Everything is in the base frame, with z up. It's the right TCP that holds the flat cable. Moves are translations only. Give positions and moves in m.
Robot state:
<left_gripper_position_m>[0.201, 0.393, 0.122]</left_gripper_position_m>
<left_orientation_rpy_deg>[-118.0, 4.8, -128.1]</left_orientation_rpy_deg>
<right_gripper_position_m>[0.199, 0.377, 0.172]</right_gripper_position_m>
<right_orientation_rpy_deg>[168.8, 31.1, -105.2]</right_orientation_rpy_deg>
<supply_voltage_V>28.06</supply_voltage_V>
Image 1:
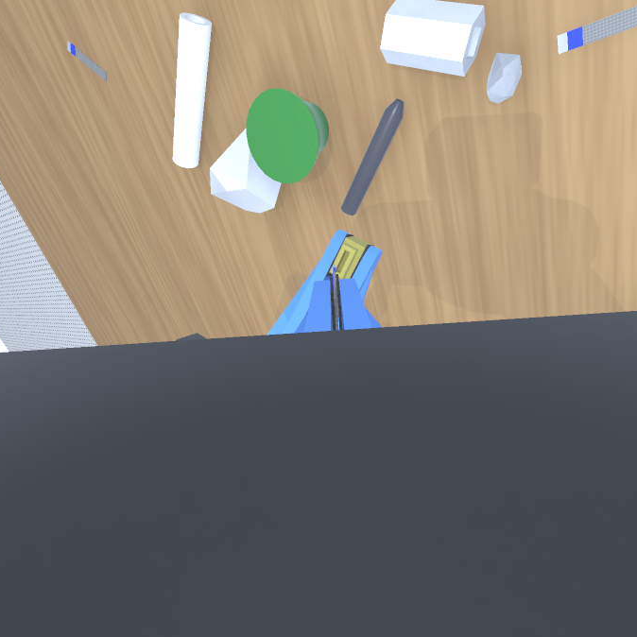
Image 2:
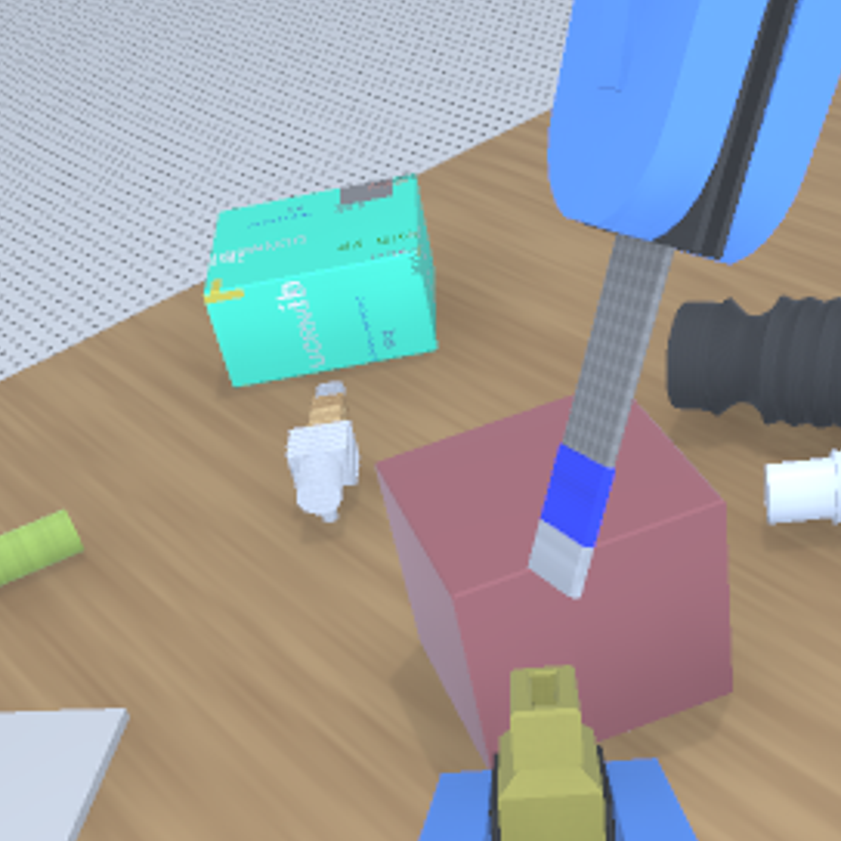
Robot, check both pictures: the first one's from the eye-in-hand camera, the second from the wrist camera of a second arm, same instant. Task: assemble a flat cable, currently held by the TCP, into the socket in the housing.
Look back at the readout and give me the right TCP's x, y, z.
[0.199, 0.377, 0.172]
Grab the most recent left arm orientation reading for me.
[-118.0, 4.8, -128.1]
